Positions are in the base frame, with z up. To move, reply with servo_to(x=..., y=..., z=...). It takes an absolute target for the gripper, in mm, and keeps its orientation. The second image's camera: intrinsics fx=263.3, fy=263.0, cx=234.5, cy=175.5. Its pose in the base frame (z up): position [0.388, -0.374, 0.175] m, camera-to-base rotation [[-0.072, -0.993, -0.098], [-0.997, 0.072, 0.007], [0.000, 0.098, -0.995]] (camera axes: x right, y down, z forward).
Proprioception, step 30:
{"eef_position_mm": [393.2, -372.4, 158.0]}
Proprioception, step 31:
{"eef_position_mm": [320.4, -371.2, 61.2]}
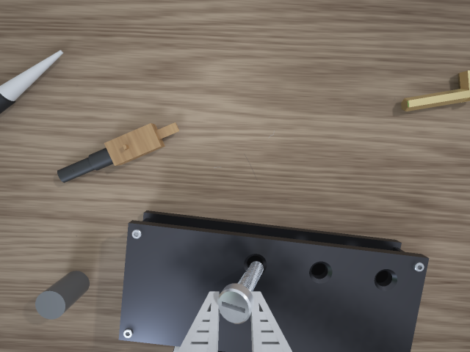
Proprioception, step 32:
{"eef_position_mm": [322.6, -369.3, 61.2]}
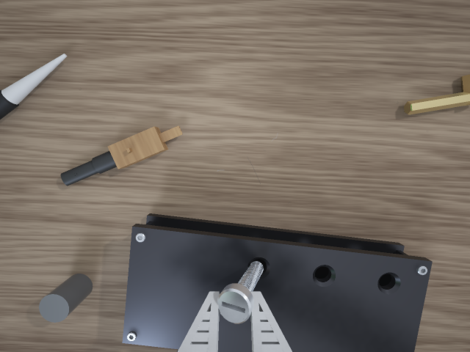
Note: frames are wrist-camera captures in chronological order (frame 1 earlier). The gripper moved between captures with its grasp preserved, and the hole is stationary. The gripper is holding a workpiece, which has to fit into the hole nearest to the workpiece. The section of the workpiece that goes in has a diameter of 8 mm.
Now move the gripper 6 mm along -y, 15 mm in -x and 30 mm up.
servo_to(x=307.6, y=-375.3, z=91.2)
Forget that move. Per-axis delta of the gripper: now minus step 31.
[2.2, 1.9, 0.0]
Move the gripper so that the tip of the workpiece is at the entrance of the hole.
servo_to(x=321.5, y=-370.5, z=59.9)
